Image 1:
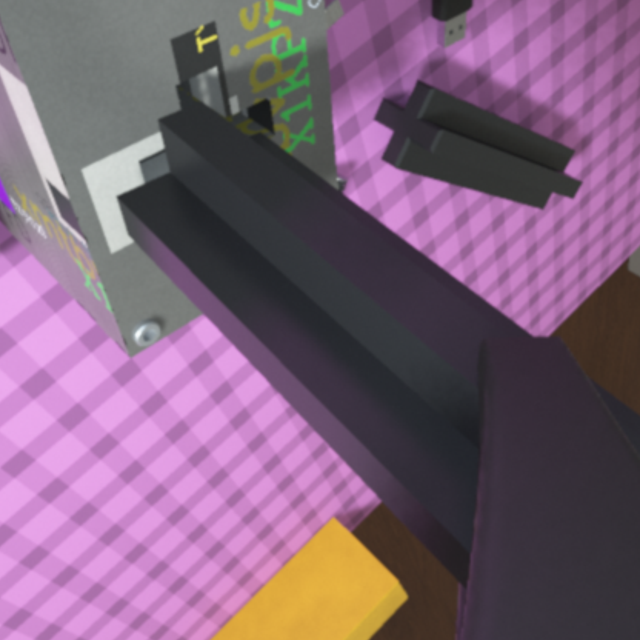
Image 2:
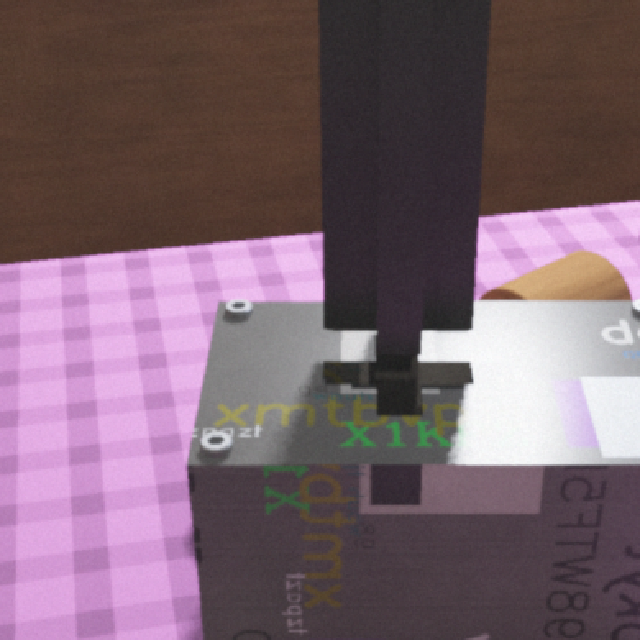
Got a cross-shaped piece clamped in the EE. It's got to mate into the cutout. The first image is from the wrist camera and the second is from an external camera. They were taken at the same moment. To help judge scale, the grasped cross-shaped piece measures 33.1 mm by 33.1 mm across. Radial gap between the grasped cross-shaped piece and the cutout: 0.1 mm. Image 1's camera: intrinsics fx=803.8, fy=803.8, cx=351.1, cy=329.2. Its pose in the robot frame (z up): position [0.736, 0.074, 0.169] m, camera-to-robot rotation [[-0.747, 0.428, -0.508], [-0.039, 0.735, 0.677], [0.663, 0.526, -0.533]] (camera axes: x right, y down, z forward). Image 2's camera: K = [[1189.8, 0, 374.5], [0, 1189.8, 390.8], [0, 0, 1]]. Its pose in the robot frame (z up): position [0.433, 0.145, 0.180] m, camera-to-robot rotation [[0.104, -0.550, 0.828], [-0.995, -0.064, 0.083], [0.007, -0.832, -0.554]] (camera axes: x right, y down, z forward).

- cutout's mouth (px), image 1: (210, 147)
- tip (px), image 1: (192, 179)
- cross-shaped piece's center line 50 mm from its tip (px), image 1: (343, 312)
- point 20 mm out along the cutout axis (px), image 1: (268, 187)
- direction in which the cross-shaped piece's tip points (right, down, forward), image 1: [-0.62, -0.55, 0.56]
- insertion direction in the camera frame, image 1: [-0.66, -0.53, 0.53]
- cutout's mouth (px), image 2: (397, 372)
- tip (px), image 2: (398, 324)
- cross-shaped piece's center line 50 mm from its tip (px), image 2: (402, 105)
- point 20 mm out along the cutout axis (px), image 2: (399, 293)
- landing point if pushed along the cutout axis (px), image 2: (397, 350)
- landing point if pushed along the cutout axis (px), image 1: (173, 165)

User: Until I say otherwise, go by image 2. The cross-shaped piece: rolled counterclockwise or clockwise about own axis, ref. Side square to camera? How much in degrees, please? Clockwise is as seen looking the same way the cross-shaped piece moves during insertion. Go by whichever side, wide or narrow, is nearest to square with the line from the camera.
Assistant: counterclockwise, 1 deg

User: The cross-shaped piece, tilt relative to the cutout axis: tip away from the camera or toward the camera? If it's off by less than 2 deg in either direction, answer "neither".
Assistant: toward

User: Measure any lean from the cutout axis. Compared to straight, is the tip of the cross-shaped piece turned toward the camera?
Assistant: Yes

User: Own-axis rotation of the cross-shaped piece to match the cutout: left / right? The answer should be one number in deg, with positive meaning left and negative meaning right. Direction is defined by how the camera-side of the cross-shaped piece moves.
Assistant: -1

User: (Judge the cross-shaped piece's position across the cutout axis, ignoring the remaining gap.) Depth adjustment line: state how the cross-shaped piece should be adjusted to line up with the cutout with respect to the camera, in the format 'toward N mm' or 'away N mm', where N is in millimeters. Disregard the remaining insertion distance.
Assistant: toward 9 mm

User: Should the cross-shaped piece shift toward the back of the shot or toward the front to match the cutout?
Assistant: Toward the front

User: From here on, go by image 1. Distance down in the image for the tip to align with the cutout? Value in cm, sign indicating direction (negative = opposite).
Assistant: -0.8

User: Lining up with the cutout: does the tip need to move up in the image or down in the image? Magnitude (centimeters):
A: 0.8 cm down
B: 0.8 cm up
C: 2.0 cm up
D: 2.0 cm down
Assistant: B
